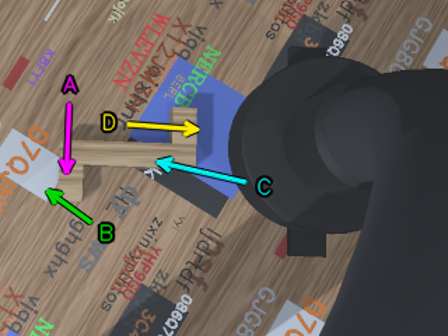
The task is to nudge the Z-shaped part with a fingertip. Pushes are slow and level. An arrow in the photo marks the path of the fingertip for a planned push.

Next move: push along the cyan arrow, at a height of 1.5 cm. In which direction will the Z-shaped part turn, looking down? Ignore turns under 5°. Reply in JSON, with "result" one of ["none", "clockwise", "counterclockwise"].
{"result": "none"}

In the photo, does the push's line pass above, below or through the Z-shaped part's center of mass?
Through it

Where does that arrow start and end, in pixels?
From (244, 181) to (158, 162)
